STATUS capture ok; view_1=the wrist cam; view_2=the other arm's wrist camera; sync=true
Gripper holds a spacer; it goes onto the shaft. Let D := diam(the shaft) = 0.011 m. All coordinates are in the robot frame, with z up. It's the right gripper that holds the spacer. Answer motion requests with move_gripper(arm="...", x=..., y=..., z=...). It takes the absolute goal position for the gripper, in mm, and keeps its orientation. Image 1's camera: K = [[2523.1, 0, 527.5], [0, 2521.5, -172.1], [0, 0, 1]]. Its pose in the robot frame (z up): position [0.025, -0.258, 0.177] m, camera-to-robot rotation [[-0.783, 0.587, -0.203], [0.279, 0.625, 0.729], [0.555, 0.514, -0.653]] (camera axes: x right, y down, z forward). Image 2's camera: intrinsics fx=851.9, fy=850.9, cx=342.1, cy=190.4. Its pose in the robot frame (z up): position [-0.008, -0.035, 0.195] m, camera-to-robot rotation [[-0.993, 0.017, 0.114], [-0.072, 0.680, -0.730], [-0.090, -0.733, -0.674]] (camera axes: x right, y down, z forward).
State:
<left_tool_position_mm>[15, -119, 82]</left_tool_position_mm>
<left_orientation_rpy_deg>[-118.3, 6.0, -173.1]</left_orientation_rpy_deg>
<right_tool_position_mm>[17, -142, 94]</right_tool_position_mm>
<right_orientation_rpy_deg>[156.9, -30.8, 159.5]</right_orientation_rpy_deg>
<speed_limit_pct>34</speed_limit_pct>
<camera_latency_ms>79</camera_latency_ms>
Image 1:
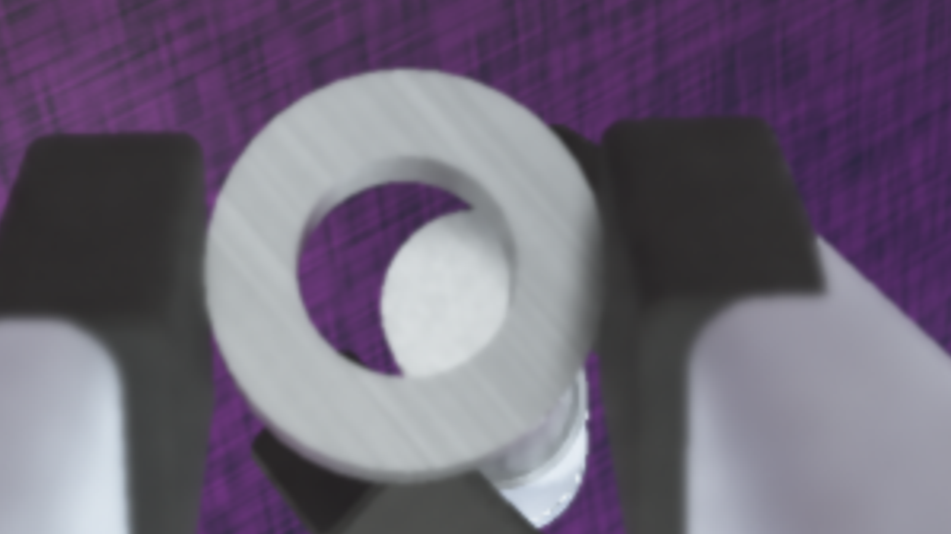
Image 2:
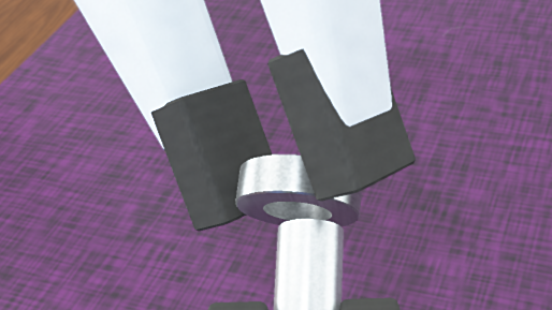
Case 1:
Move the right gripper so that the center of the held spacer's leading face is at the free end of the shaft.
move_gripper(arm="right", x=14, y=-137, z=95)
